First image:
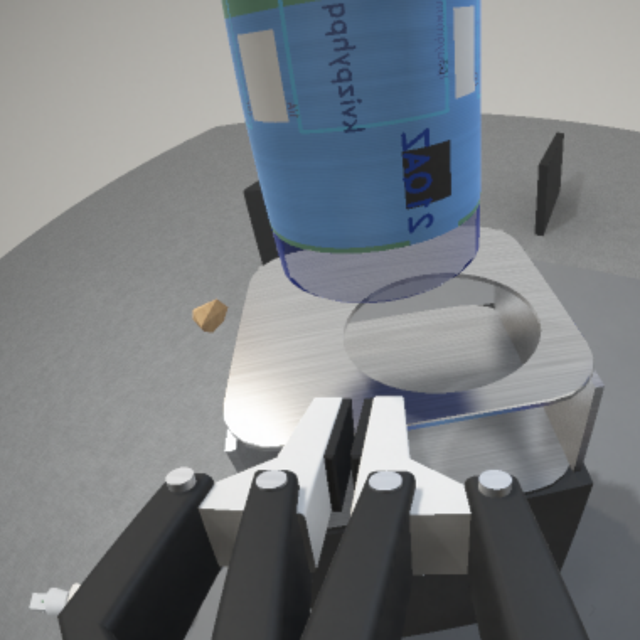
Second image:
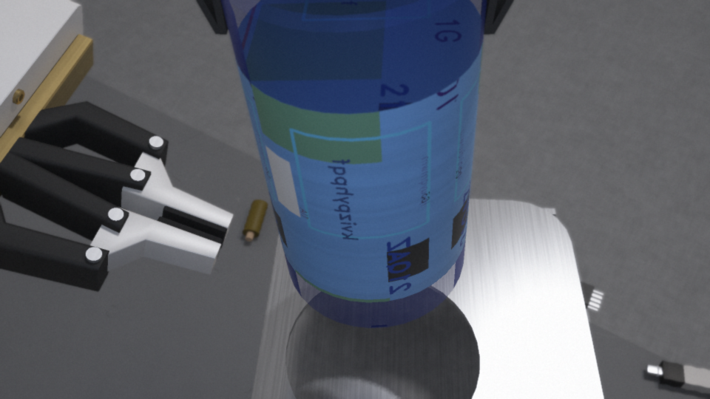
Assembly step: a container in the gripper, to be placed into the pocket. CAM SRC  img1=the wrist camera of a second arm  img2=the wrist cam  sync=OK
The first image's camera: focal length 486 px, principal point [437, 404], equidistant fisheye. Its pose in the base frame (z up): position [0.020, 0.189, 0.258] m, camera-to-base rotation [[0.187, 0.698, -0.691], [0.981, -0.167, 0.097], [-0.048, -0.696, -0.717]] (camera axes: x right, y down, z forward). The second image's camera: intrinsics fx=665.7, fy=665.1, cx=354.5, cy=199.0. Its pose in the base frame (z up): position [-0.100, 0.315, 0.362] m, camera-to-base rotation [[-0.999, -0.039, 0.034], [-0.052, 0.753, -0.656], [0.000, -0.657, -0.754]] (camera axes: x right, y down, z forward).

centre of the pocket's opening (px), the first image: [441, 323]
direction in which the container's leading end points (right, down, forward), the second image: [0.07, 0.66, 0.75]
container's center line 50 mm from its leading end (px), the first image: [359, 65]
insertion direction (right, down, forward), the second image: [0.00, 0.66, 0.75]
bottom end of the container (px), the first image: [380, 247]
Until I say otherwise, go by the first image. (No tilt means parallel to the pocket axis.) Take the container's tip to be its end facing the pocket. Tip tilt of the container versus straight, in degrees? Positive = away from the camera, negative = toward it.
+4°
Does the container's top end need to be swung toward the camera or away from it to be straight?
The top end needs to be swung away from the camera.
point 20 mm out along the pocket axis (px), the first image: [438, 269]
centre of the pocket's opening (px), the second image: [382, 352]
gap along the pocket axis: 32 mm
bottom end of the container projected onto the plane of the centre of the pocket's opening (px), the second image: [373, 309]
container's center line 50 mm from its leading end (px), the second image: [365, 135]
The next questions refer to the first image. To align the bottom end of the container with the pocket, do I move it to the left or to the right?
right
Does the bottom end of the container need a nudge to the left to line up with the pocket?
no
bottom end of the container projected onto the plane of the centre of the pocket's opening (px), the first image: [392, 338]
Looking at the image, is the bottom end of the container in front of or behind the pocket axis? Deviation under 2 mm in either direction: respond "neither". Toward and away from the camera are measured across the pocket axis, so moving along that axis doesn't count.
in front
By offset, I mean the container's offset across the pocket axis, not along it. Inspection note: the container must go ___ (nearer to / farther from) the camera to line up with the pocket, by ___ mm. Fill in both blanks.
Farther from, 5 mm
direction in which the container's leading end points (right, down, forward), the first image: [0.04, 0.64, 0.76]
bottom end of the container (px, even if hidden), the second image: [375, 254]
